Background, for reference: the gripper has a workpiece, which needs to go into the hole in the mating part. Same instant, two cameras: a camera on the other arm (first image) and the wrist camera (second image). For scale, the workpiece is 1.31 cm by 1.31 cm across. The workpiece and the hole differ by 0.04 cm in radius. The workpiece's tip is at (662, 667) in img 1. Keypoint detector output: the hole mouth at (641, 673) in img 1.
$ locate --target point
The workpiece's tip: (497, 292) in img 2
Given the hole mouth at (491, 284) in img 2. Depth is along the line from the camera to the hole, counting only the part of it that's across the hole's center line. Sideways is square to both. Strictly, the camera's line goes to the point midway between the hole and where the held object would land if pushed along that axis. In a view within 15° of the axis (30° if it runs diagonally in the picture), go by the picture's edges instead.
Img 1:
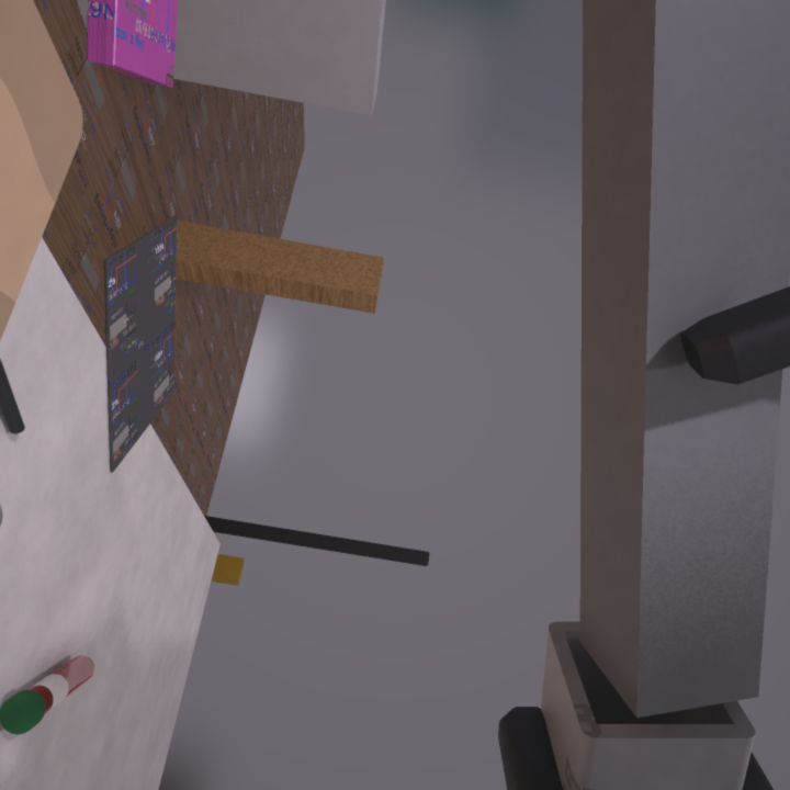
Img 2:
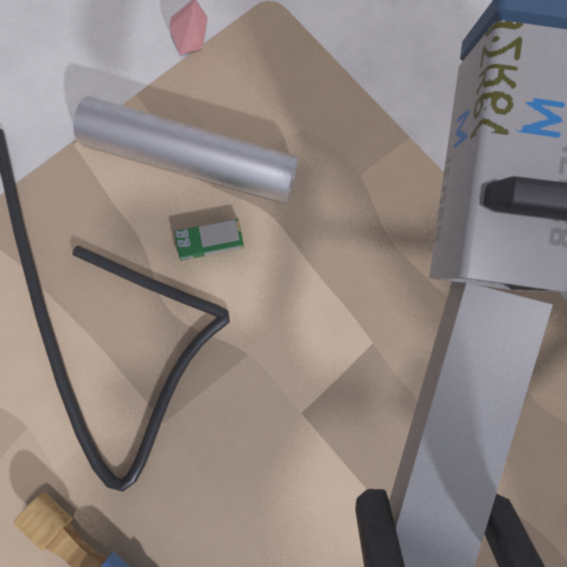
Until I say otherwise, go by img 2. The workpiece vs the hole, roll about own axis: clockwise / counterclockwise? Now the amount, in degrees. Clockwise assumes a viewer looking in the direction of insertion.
9° counterclockwise
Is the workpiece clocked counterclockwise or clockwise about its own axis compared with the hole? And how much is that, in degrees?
9° counterclockwise
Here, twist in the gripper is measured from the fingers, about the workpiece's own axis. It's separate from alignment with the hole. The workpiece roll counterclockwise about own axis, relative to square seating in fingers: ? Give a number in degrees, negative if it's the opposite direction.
10
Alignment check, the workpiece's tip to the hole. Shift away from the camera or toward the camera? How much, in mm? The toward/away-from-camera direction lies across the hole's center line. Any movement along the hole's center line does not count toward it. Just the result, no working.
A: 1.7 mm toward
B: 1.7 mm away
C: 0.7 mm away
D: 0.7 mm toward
B
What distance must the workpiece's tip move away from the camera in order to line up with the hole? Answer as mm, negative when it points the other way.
1.7
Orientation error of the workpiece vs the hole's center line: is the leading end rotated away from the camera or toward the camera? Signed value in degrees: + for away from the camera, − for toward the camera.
0
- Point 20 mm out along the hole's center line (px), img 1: (666, 513)
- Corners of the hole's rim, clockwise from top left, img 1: (563, 631), (679, 631), (734, 724), (596, 724)
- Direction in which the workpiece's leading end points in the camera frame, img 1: [0.06, 0.97, 0.23]
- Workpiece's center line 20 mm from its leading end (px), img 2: (464, 403)
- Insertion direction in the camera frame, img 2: [0.14, -0.99, 0.00]
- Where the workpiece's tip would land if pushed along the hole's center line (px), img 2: (498, 284)
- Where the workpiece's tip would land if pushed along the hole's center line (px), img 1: (661, 676)
